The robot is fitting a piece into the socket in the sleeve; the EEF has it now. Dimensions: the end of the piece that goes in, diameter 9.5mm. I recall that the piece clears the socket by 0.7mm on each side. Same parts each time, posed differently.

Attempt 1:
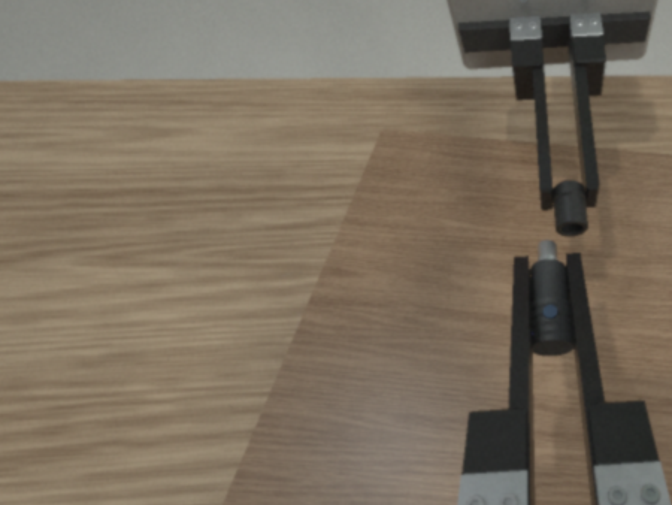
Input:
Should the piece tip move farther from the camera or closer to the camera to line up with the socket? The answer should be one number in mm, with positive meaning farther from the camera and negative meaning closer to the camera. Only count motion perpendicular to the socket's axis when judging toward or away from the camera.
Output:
0
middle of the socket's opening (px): [571, 229]

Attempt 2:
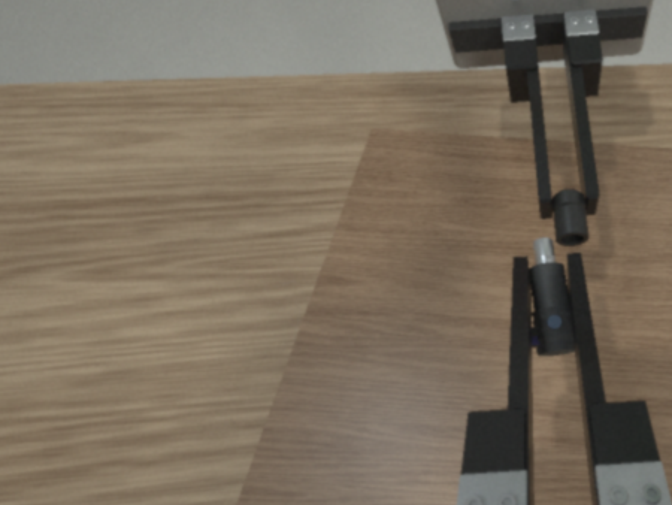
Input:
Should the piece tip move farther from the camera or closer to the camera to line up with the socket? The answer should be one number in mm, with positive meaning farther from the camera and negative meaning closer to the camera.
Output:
3
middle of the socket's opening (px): [572, 240]

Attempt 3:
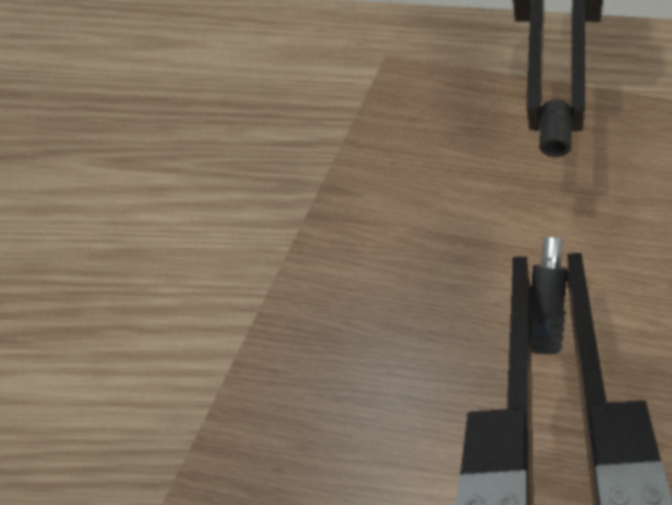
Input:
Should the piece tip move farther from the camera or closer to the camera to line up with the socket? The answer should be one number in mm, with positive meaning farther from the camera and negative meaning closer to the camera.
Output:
4
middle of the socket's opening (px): [555, 148]

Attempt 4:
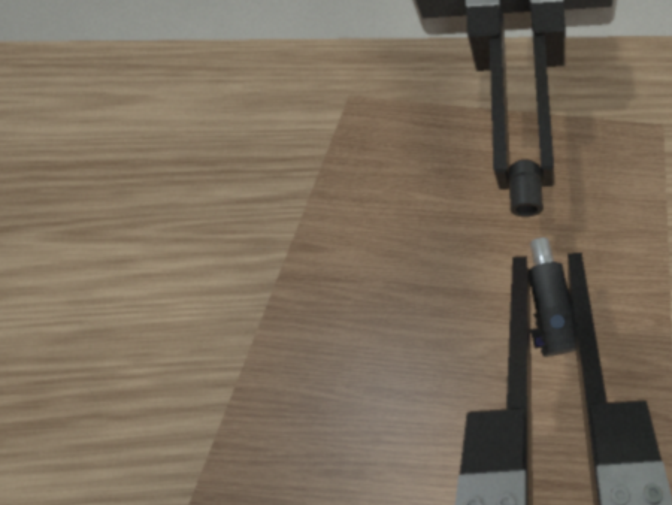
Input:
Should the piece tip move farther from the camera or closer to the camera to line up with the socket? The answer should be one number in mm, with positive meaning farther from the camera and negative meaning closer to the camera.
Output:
1
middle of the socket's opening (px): [526, 210]

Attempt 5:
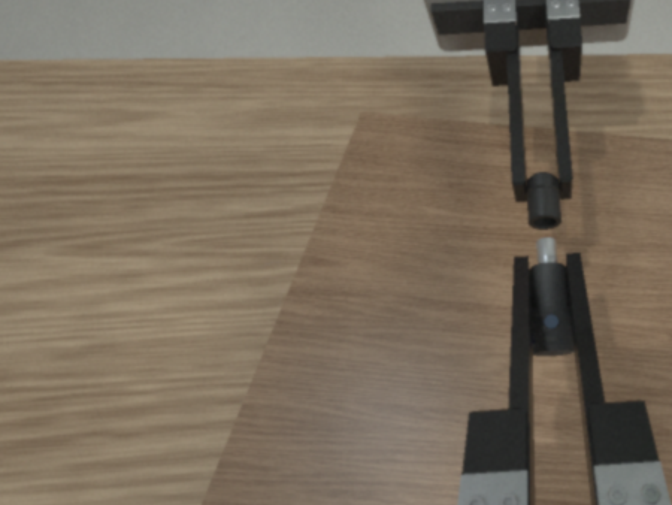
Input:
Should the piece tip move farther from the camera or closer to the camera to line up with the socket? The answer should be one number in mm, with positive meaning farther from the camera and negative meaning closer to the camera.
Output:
0
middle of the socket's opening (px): [545, 223]

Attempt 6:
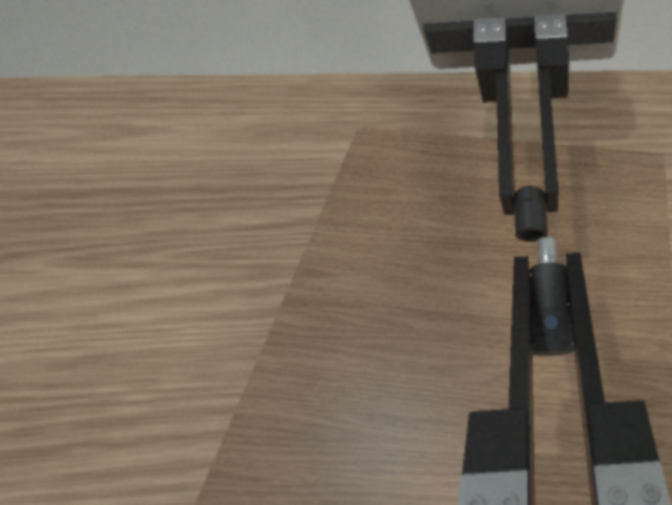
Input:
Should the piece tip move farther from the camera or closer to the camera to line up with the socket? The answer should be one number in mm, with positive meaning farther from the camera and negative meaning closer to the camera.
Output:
6
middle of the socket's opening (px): [531, 235]

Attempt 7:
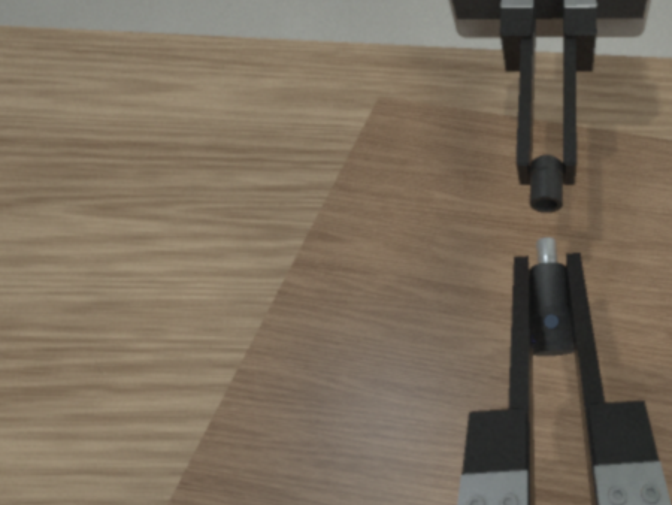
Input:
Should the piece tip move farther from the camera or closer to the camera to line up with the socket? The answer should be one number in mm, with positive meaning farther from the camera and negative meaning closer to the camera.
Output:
-3
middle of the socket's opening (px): [546, 205]

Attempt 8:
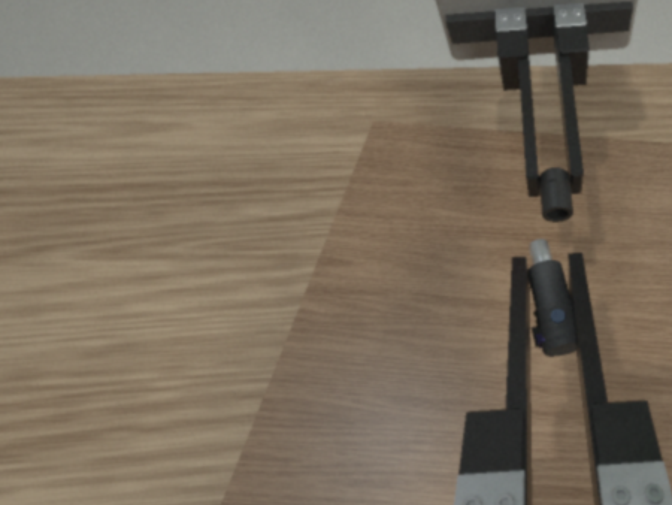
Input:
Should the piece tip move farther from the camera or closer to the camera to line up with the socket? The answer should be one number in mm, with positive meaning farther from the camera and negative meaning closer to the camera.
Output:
6
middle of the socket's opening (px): [557, 215]
